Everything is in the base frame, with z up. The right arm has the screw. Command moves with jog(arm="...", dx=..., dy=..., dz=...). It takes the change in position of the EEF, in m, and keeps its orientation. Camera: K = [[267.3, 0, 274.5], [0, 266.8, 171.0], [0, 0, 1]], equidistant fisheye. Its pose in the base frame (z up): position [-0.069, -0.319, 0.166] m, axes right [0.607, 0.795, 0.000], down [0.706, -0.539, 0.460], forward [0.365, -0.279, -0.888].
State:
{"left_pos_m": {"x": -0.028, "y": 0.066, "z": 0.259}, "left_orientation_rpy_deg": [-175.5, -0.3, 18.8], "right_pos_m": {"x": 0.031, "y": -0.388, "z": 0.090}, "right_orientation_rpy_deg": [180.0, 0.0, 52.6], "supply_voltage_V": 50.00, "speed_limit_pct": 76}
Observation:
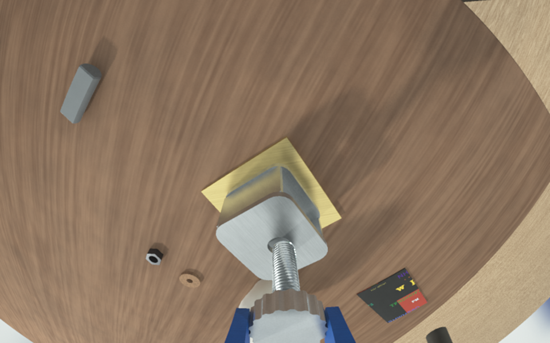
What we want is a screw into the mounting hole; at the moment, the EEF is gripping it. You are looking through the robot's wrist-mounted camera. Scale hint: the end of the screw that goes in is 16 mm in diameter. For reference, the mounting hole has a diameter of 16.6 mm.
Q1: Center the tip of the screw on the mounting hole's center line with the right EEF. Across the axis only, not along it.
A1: jog(arm="right", dx=-0.003, dy=-0.001, dz=0.000)
